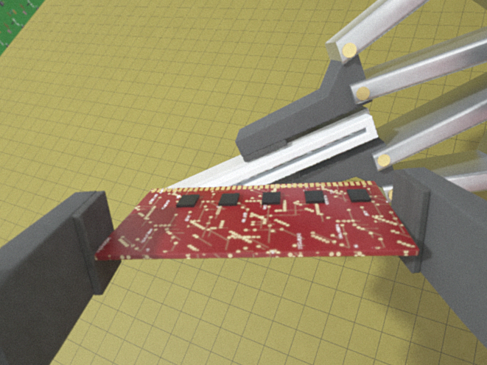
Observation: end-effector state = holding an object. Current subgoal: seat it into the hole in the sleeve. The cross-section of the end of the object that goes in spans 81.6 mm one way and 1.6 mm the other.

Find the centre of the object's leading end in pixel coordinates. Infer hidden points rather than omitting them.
[259, 186]
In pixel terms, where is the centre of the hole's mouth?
[262, 175]
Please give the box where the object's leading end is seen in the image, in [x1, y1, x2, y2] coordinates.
[156, 180, 368, 192]
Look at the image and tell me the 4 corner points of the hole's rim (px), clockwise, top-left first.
[168, 213], [362, 129], [364, 134], [171, 217]
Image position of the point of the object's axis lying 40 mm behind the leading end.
[250, 239]
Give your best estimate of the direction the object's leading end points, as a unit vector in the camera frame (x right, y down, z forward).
[0.08, -0.41, 0.91]
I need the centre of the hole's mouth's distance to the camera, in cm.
13.9 cm
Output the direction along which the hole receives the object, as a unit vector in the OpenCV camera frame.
[-0.02, -0.38, 0.93]
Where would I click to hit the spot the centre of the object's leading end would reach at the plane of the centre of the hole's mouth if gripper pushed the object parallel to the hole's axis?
[259, 183]
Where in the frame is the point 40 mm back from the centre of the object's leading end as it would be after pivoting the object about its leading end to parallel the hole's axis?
[266, 234]
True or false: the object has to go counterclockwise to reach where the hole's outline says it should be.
True.
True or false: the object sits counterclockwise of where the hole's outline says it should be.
False.
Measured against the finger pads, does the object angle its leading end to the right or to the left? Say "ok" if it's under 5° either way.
Right
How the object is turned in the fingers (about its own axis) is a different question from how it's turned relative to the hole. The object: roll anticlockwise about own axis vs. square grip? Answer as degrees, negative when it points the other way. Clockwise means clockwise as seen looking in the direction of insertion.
0
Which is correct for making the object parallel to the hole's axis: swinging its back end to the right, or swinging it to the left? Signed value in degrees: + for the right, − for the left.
6
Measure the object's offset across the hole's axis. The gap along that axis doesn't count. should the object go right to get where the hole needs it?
yes
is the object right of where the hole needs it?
no
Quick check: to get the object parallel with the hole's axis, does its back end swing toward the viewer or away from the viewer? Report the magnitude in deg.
Toward, 1°
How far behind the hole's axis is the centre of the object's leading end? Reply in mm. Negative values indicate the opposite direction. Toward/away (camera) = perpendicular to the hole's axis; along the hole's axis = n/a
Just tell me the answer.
2.7
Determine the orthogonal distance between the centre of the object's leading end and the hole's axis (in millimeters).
3.2 mm
